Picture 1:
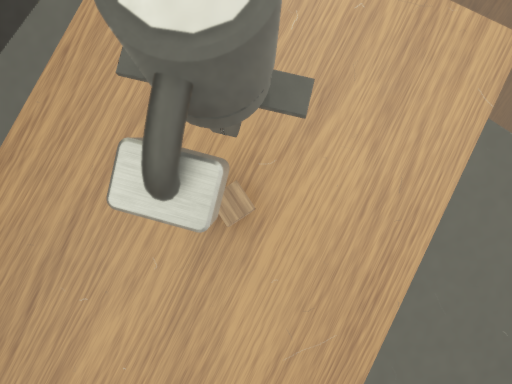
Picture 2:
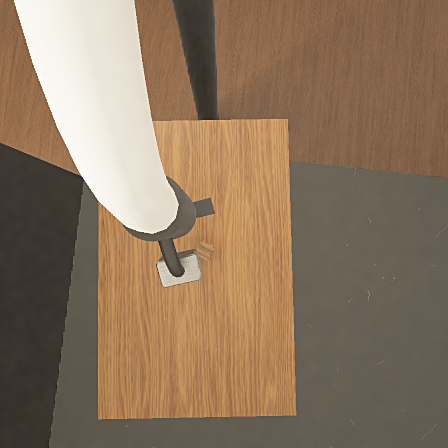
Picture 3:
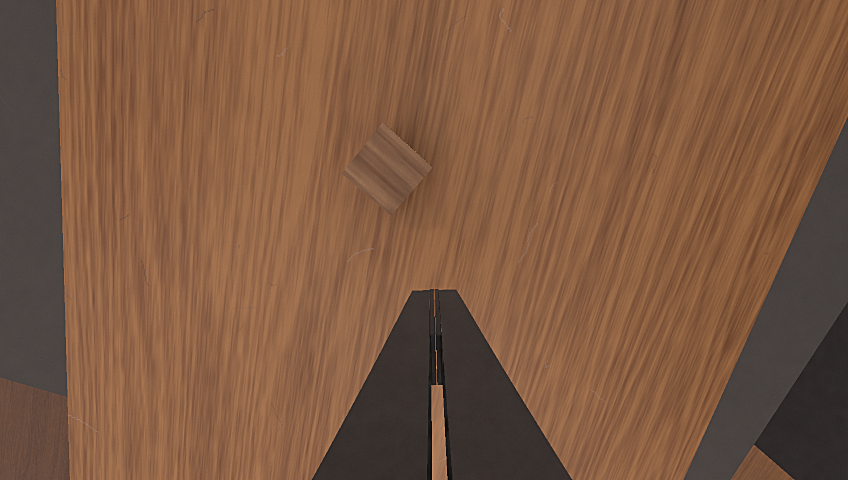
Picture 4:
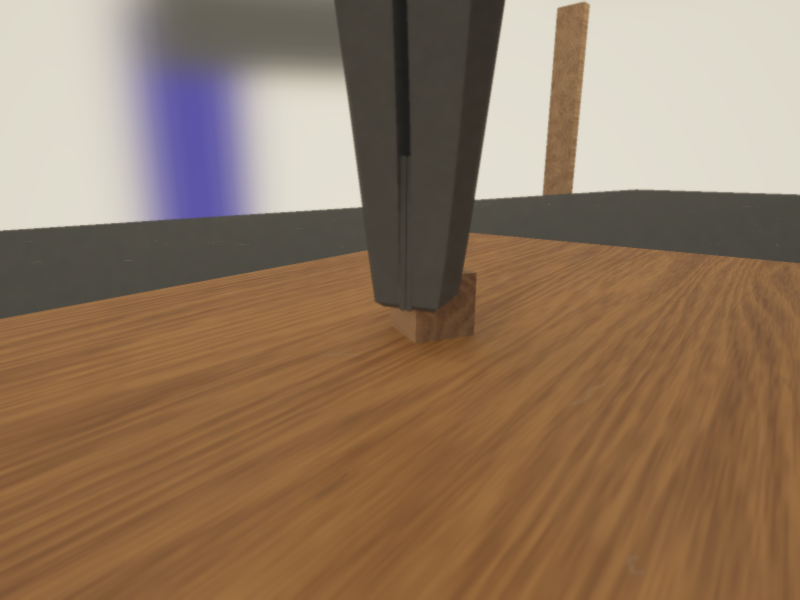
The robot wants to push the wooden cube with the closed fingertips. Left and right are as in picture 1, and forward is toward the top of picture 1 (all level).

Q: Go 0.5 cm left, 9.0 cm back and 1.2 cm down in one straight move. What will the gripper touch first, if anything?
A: The wooden cube
